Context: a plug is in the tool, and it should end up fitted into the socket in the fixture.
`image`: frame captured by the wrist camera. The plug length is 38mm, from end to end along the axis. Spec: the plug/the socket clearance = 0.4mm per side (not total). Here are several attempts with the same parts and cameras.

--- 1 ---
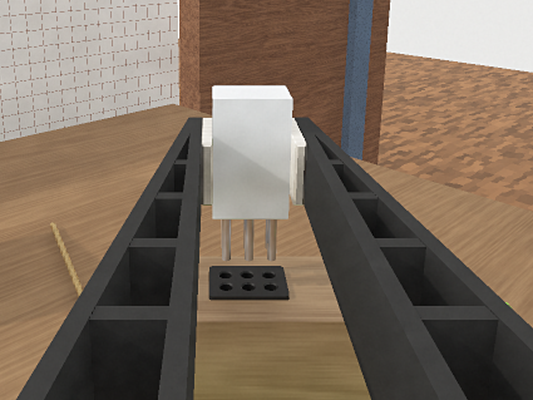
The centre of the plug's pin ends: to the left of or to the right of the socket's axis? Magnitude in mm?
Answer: 0 mm
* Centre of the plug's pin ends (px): [248, 253]
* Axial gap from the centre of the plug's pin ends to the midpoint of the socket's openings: 7 mm

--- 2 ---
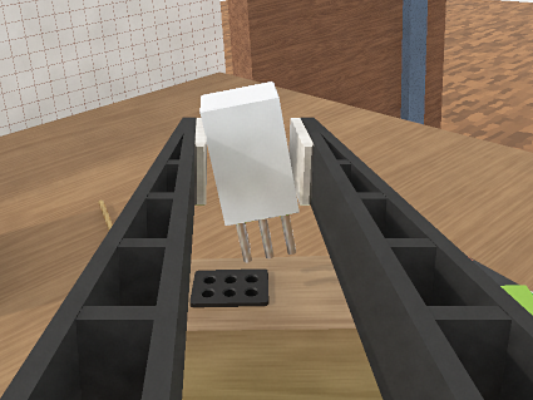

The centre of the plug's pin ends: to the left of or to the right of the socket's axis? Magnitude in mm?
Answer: Right, 10 mm
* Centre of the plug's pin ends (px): [268, 250]
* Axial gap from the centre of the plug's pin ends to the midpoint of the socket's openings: 9 mm

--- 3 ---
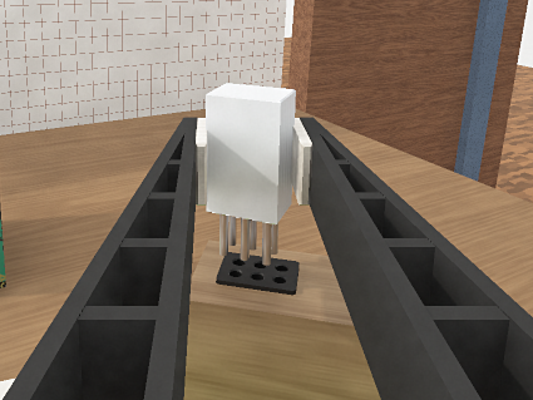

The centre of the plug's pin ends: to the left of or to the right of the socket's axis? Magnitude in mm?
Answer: Left, 3 mm
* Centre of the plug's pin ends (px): [248, 253]
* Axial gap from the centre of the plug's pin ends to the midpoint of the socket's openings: 4 mm

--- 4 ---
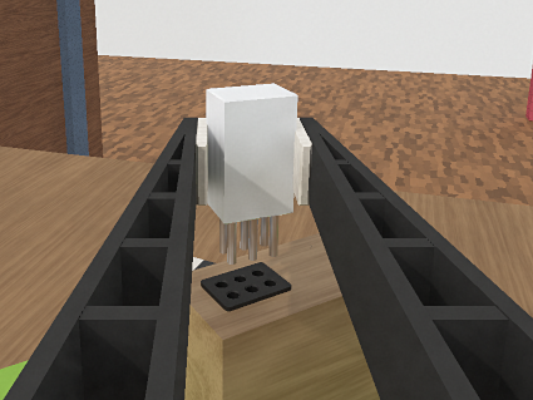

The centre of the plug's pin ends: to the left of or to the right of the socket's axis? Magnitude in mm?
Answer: 0 mm
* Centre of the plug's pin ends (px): [248, 253]
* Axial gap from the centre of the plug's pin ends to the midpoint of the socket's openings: 9 mm
